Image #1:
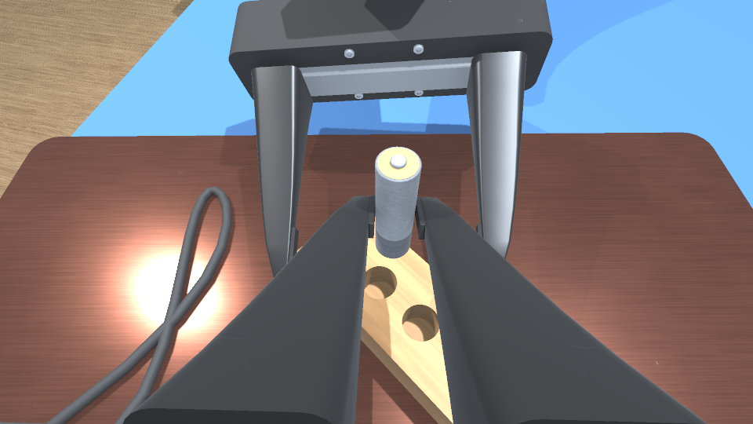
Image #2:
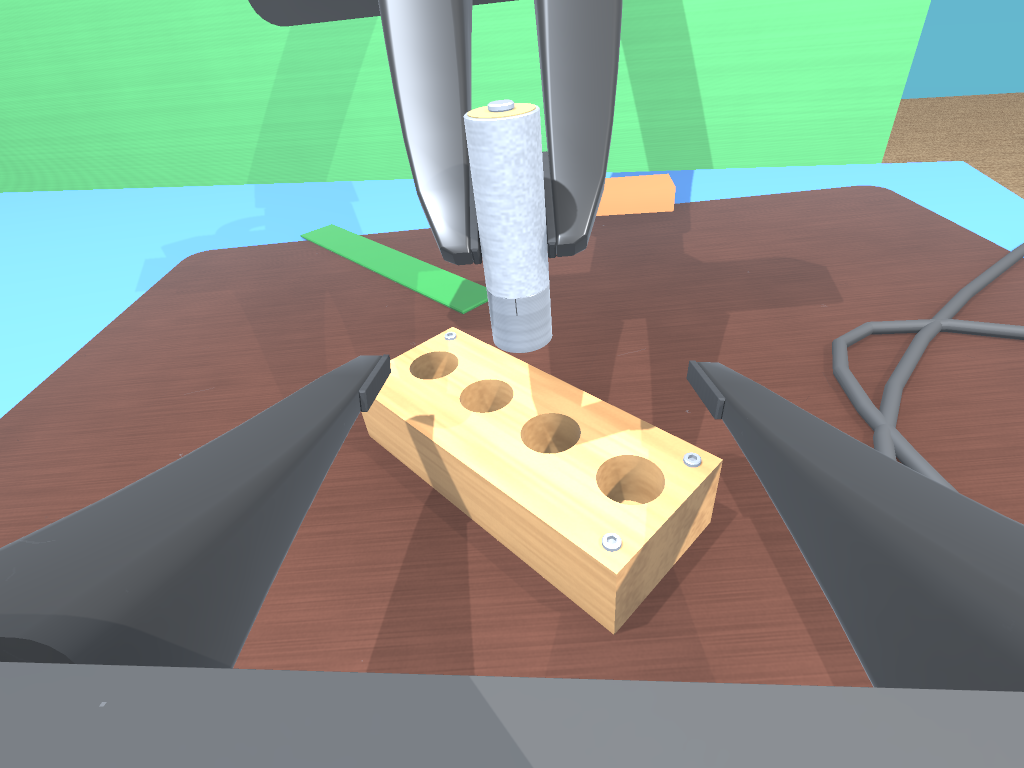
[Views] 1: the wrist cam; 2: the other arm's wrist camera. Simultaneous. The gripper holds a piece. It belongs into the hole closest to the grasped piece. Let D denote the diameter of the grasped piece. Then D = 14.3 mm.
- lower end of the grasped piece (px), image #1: [392, 243]
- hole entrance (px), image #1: [379, 282]
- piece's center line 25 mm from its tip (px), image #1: [395, 209]
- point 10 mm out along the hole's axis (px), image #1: [379, 273]
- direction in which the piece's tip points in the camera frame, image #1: [0.00, 0.55, 0.83]
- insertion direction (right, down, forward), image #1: [0.00, 0.55, 0.83]
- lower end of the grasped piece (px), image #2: [522, 337]
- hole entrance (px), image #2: [550, 432]
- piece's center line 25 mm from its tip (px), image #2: [513, 238]
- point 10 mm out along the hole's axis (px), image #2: [548, 405]
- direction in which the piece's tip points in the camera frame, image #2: [0.09, 0.80, 0.60]
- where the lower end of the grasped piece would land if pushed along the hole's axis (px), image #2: [532, 439]
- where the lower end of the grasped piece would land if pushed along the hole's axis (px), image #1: [390, 277]
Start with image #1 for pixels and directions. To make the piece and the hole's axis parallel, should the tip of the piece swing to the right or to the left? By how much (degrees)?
0.0 degrees
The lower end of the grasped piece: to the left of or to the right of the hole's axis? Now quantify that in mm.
right, 5.1 mm
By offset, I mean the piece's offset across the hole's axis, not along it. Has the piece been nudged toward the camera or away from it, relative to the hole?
Away from it
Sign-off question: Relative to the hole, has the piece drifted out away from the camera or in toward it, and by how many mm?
Out away from the camera, 2.6 mm
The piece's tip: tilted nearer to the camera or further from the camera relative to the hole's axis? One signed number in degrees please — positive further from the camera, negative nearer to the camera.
0.0
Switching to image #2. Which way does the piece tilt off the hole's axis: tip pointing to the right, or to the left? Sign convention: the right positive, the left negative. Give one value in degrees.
0.0
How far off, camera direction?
2.4 mm too close to the camera.
